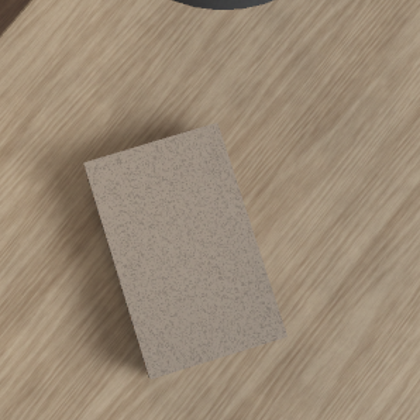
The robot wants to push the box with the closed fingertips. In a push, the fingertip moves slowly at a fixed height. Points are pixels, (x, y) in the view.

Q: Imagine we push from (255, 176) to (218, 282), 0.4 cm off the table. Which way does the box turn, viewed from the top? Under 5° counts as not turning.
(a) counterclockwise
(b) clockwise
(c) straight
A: b
